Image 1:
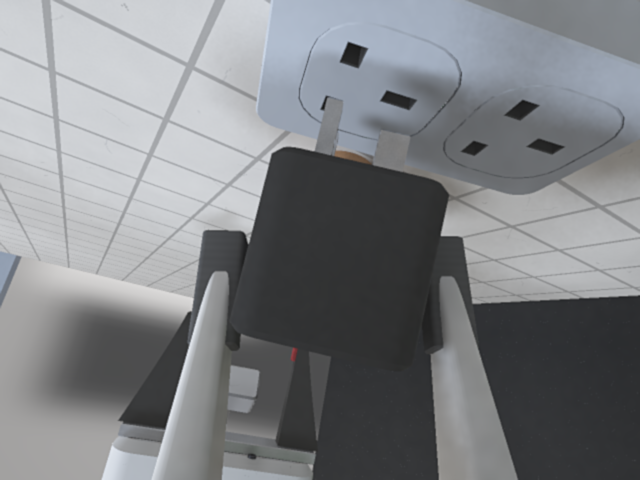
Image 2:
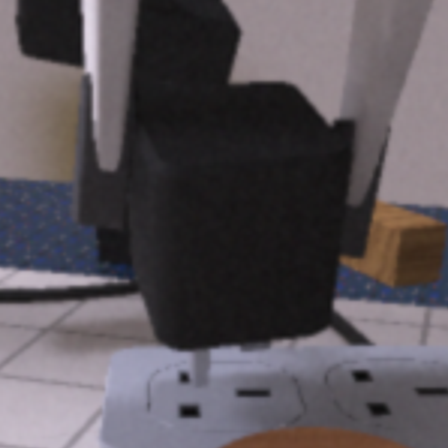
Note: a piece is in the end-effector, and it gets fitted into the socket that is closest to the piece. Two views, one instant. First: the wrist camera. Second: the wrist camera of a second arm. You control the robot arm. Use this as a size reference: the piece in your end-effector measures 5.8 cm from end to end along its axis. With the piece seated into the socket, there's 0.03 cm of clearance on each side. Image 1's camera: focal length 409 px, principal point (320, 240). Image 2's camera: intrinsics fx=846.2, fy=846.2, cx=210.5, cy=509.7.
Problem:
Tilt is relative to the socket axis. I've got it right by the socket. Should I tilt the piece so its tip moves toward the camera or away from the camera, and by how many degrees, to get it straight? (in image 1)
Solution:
Tip away from the camera, 13°

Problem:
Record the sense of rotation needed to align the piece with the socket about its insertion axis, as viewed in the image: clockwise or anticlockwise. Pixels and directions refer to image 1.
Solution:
clockwise

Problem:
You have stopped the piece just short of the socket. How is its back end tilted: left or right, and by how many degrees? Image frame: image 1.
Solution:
Left, 4°

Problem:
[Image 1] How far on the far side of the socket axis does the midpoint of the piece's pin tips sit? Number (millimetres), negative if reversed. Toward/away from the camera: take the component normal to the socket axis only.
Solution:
-0.2
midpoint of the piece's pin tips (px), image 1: (367, 127)
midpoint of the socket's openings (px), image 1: (373, 92)
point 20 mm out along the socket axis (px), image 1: (363, 155)
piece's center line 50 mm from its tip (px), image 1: (325, 308)
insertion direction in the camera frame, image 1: [0.18, -0.94, 0.30]
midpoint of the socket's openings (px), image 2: (224, 393)
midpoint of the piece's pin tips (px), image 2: (225, 351)
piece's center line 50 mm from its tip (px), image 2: (231, 155)
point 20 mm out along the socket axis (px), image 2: (226, 319)
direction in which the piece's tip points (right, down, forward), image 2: [-0.01, 0.71, 0.71]
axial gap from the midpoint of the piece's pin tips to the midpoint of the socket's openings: 11.6 mm
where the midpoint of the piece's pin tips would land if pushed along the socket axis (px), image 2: (224, 392)
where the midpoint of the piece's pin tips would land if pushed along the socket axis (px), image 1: (373, 92)
